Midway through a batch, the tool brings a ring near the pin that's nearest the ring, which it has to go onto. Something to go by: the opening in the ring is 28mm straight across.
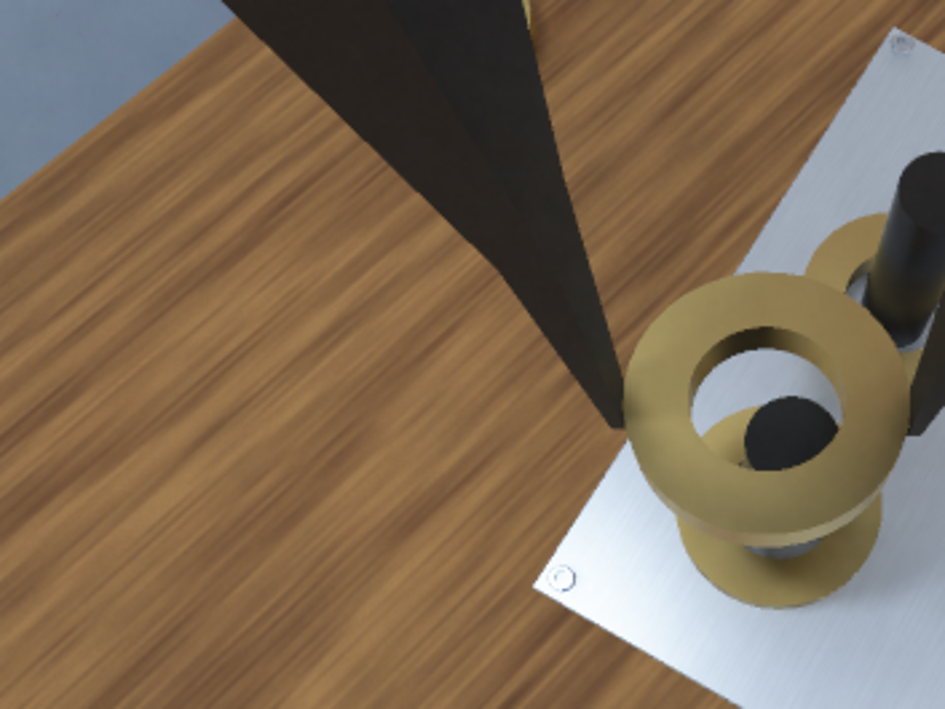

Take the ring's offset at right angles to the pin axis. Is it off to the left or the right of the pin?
left
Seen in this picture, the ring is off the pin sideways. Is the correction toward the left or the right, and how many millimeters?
Toward the right, 5.7 mm
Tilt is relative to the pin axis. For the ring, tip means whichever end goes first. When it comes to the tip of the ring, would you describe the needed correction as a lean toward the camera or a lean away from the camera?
Away
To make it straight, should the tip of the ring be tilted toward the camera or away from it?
The tip should be tilted 4° away from the camera.
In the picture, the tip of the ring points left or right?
right
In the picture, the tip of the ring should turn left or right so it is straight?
left
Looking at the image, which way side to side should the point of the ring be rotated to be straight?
Left
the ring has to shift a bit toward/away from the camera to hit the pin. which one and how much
toward, 2.7 mm
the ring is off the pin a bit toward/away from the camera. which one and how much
away, 2.7 mm
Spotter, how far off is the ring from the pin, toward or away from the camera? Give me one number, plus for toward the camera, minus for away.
-2.7 mm
